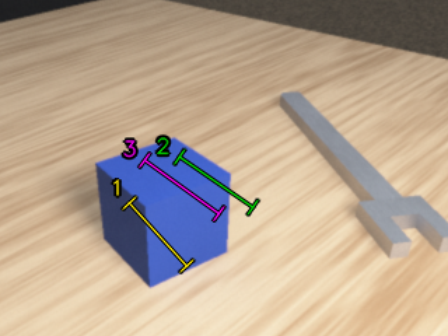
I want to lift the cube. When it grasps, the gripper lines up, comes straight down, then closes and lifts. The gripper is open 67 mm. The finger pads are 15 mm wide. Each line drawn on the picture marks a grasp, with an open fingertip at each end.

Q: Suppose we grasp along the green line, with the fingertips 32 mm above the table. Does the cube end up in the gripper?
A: No
